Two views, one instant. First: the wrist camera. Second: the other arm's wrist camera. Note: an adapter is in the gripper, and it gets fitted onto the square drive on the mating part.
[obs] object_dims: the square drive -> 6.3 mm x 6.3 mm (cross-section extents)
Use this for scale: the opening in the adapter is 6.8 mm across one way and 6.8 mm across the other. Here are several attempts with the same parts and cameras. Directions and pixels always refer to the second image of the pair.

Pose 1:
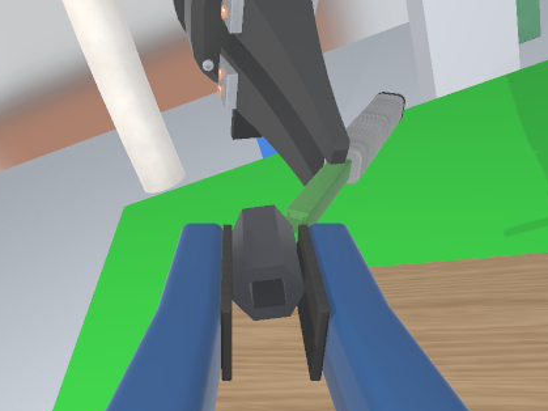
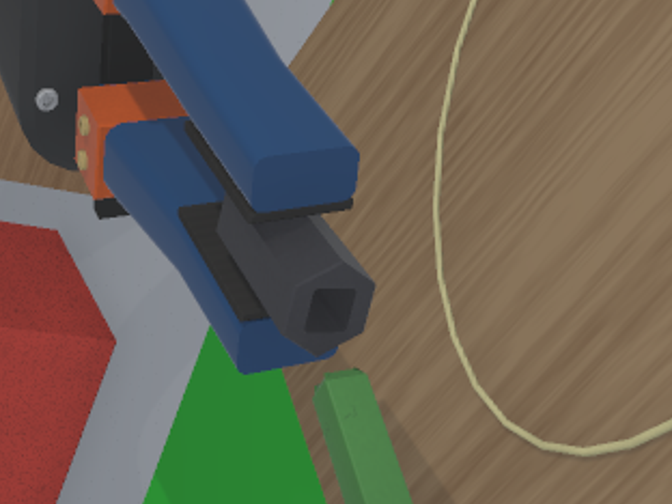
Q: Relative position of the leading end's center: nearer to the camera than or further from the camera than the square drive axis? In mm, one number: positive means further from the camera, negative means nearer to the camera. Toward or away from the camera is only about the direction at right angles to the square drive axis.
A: -5.5

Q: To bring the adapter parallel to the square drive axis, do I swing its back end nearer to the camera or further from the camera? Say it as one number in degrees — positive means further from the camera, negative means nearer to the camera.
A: -25.6

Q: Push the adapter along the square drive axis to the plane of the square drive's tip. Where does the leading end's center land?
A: (346, 358)

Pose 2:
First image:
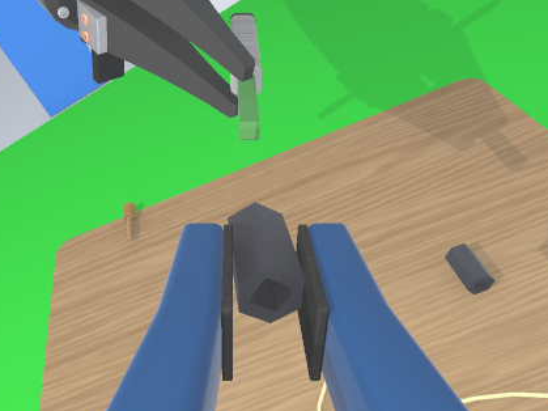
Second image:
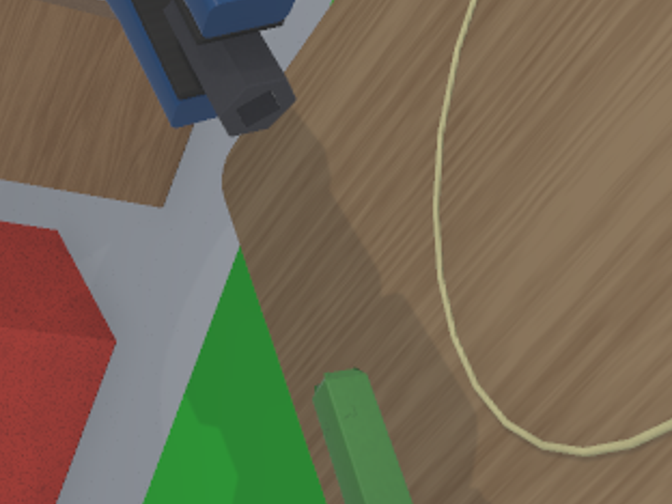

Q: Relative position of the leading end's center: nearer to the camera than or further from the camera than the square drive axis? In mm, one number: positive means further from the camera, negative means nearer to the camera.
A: 0.9

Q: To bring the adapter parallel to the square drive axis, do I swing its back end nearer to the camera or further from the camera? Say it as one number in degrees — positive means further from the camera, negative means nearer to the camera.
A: -1.6

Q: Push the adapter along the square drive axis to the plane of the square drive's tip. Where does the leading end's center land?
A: (349, 374)
